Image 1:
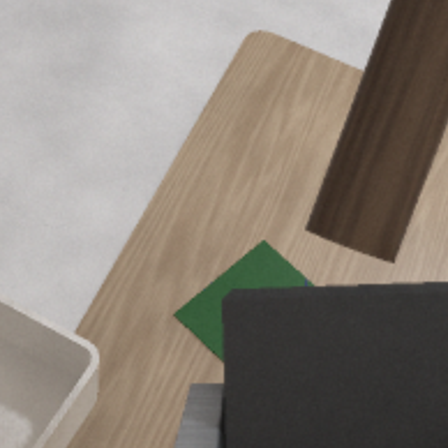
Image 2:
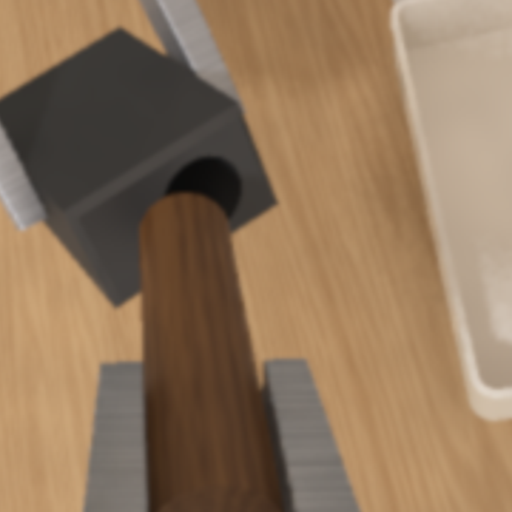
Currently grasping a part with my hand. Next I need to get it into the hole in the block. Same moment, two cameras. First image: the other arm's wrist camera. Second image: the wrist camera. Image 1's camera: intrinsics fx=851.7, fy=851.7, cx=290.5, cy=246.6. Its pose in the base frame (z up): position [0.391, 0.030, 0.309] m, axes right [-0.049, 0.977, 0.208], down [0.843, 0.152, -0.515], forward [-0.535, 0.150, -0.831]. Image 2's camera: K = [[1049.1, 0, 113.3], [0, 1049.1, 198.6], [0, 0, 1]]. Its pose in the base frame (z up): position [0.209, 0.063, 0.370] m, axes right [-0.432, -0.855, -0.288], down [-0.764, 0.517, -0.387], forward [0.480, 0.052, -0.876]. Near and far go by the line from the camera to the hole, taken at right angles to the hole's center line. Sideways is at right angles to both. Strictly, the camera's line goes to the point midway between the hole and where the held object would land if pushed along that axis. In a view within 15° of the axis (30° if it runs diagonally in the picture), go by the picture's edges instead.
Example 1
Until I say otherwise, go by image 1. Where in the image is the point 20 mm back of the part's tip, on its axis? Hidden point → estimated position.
(385, 149)

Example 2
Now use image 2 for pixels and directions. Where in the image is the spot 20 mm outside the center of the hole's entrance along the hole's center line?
(249, 236)

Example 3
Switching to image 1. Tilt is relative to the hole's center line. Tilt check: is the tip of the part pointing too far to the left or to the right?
left

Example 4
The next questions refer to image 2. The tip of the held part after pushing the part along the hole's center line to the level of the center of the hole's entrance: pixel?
(167, 218)

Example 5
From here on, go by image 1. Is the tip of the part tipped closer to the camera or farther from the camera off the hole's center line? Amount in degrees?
6.8° farther

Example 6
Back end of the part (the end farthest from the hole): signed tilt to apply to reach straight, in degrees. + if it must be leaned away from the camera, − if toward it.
6.8°

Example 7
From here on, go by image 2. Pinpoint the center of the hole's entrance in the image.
(202, 197)

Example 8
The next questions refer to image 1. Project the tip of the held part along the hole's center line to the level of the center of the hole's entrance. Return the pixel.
(350, 285)

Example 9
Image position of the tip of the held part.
(349, 245)

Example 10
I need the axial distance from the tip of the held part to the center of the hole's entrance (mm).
7.7

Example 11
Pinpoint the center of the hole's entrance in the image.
(305, 286)

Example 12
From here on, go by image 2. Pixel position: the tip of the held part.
(184, 234)

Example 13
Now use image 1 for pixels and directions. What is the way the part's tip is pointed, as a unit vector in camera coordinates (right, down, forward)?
[-0.35, 0.93, 0.08]

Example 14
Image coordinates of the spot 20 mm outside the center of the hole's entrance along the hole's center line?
(301, 184)

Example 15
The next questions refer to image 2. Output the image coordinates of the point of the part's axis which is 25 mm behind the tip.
(191, 297)

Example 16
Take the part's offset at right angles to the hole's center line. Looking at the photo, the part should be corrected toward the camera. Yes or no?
No
